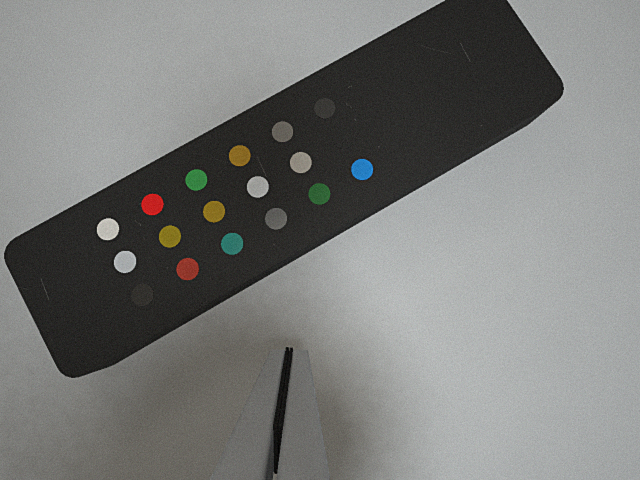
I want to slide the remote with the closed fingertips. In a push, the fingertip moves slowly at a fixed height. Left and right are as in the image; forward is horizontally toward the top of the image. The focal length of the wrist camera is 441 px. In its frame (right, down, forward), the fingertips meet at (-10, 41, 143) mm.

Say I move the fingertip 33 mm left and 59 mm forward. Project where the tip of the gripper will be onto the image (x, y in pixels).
(194, 187)

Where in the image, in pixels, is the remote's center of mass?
(292, 176)

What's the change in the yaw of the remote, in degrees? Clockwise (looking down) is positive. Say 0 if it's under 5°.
24

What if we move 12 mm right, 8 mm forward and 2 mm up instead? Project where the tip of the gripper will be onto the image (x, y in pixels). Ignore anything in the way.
(325, 342)
